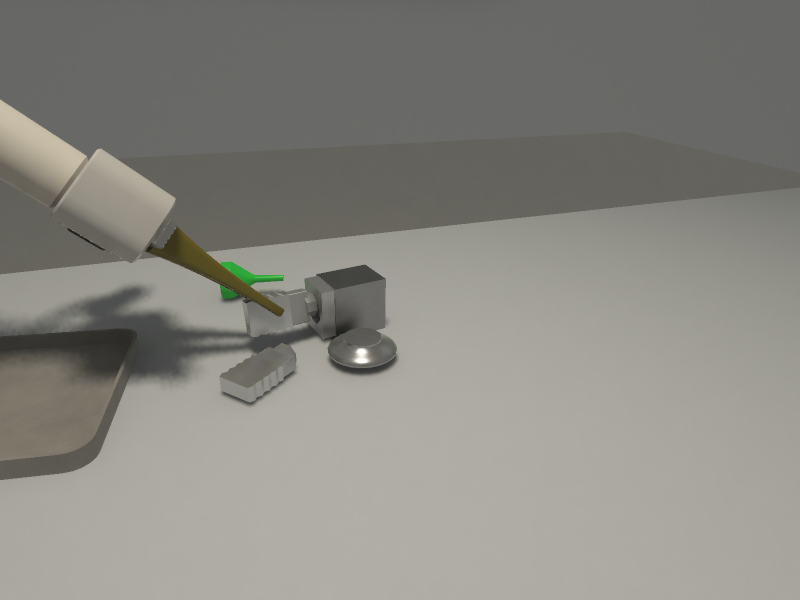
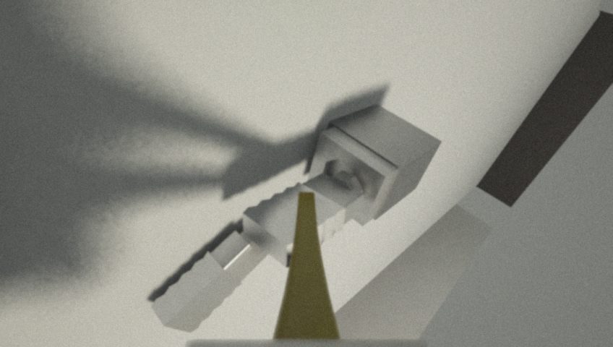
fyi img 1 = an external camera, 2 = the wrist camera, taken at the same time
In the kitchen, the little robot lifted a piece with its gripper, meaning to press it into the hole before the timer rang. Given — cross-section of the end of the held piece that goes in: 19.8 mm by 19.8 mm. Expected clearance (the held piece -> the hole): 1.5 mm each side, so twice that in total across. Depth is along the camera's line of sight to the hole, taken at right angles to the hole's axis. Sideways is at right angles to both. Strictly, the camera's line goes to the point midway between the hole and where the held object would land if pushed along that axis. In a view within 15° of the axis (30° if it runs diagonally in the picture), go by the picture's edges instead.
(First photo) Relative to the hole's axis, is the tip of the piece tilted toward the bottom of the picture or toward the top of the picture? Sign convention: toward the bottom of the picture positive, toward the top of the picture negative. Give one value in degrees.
0
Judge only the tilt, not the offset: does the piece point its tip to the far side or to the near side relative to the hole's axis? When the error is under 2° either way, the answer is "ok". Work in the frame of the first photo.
ok
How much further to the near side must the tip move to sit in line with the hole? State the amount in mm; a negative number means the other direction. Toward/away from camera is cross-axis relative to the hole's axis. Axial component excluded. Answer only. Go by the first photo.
-3.6
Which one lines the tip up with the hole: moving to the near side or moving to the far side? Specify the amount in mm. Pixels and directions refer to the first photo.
Far side, 3.6 mm
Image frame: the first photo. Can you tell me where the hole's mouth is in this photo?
[314, 310]
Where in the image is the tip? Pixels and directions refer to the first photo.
[312, 303]
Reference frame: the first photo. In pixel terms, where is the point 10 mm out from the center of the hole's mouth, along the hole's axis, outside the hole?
[303, 312]
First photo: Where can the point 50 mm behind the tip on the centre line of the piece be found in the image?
[257, 316]
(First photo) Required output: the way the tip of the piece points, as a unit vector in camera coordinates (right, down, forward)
[0.85, -0.21, 0.48]
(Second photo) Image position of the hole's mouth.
[339, 179]
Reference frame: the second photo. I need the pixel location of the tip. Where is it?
[347, 188]
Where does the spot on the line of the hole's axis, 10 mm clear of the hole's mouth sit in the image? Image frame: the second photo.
[327, 186]
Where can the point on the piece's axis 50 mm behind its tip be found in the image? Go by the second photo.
[279, 229]
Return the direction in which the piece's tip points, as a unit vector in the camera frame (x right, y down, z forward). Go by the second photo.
[0.69, -0.34, 0.64]
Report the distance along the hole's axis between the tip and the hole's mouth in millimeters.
1.3 mm
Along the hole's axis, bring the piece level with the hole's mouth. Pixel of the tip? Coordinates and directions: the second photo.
[349, 187]
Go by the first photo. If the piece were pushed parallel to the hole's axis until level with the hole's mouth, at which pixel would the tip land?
[314, 303]
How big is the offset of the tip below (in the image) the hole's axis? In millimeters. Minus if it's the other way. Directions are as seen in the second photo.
+6.5
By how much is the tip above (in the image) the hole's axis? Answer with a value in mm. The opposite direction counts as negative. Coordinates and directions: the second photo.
-6.5
